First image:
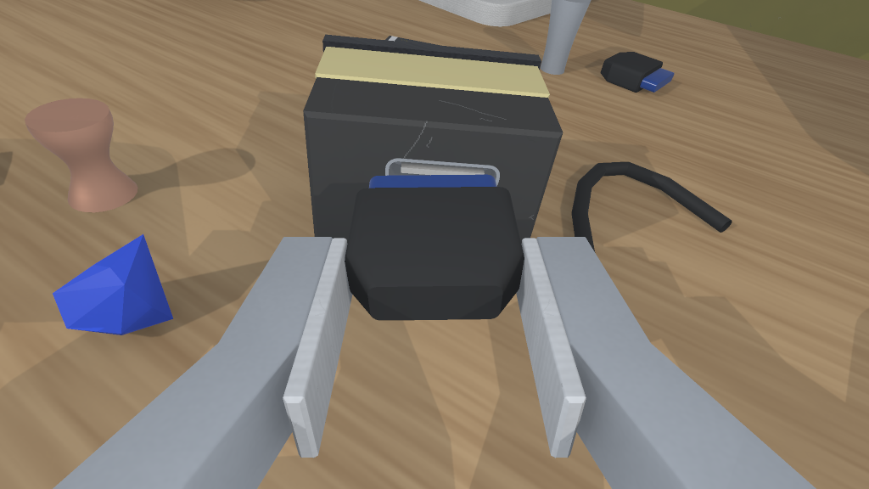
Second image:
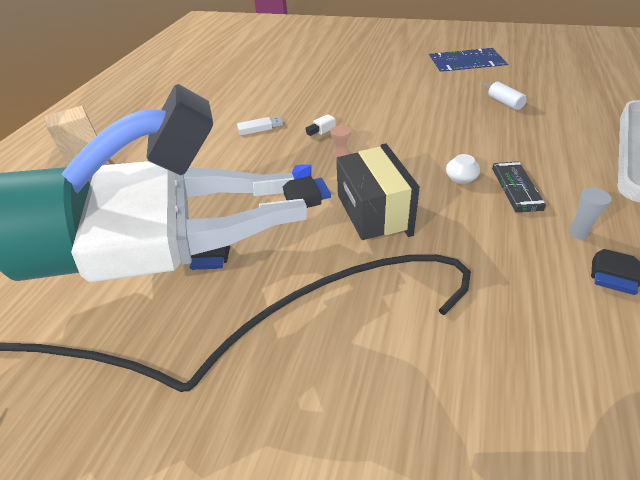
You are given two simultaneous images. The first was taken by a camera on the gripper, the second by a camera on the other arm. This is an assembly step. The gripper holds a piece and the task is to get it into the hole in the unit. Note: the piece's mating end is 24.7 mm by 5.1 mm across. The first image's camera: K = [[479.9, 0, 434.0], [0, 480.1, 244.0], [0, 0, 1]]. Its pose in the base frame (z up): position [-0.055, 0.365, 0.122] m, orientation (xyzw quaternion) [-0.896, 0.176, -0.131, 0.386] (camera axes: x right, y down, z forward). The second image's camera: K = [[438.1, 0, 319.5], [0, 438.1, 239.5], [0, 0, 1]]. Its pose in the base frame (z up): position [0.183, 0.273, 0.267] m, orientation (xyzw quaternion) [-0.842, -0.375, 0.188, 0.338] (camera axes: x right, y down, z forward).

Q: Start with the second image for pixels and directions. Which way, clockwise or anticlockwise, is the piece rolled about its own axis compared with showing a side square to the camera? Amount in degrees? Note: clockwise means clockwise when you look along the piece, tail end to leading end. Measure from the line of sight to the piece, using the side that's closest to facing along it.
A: clockwise, 33°

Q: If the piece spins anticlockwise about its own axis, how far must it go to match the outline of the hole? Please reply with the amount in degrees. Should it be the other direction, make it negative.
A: -6

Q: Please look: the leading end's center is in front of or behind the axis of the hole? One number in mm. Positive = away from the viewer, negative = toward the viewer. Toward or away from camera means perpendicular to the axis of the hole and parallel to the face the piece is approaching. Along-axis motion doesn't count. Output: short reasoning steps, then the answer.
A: The second image: leading end at (326, 187), hole at (349, 194)
The first image: leading end at (432, 185), hole at (442, 175)
Let g be the gap along the axis, d the offset away from the second image's camera, and s the offset downward in the second image
s ≈ -8.9 mm
In the second image it looks 15.5 mm out along the axis: 0.97 g + 0.25 d = 15.5
In the first image it looks -2.1 mm across the axis (right is positive): -0.86 d + 0.51 s = -2.1
Solving: g = 16.7 mm, d = -2.8 mm
Answer: -2.8

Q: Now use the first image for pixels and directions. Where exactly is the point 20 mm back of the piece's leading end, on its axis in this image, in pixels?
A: (434, 254)

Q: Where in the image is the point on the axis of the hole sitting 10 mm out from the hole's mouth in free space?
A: (444, 200)

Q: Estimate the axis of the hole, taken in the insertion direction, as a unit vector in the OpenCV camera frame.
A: [-0.02, -0.67, 0.74]

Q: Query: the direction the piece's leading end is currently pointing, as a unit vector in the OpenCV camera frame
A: [-0.02, -0.67, 0.74]

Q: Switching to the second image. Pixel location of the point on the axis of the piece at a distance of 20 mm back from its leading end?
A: (300, 193)

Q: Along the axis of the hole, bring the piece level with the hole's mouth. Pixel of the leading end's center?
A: (347, 182)

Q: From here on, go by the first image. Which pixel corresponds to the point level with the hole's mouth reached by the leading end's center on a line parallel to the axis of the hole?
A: (431, 141)
